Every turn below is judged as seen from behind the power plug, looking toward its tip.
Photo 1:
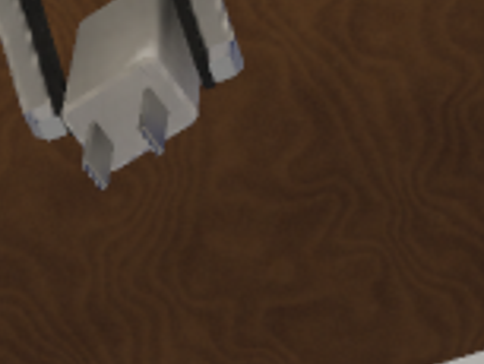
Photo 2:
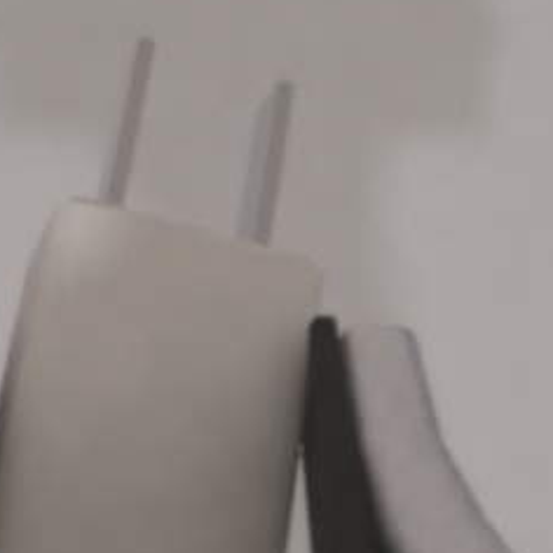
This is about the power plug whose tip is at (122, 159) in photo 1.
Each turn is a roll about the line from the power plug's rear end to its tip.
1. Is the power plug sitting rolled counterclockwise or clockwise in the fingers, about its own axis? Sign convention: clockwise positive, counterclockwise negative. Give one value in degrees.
17
